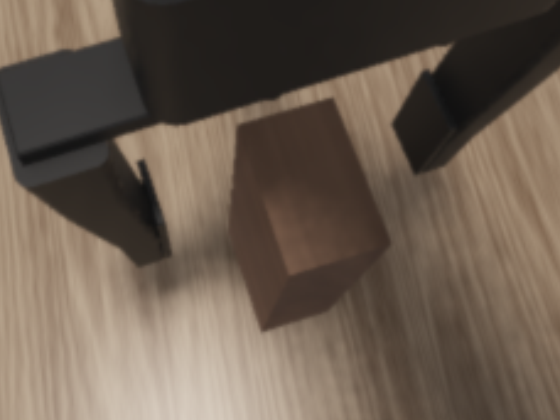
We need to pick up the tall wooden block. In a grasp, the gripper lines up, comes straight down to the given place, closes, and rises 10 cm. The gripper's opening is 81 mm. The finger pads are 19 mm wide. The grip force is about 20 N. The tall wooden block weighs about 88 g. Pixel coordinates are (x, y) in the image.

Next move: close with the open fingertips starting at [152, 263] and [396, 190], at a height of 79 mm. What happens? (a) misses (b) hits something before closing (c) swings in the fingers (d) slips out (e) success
e
